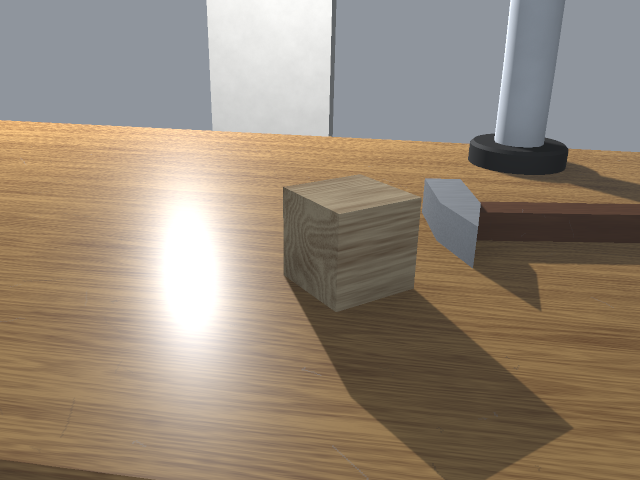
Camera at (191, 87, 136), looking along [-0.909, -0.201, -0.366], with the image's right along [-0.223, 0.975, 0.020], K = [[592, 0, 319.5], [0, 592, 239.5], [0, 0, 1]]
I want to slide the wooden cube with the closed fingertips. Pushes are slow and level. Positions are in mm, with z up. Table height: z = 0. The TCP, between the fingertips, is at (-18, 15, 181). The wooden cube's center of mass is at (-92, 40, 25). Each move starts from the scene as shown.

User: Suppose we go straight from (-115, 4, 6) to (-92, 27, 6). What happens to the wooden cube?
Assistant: It slides, and turns counterclockwise by about 10° (seen from above).

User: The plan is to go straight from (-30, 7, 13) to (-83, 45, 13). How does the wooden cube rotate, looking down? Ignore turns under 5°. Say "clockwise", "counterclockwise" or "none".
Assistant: counterclockwise

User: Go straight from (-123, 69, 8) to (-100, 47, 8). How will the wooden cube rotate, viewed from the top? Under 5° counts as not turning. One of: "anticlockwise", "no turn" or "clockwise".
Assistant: no turn

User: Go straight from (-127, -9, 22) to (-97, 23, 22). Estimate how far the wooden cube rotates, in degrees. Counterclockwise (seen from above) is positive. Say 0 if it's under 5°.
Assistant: 6

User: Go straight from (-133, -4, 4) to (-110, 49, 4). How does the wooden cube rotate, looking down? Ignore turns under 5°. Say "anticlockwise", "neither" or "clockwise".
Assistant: clockwise

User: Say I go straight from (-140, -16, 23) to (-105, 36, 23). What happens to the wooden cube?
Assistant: It slides, and turns clockwise by about 5° (seen from above).
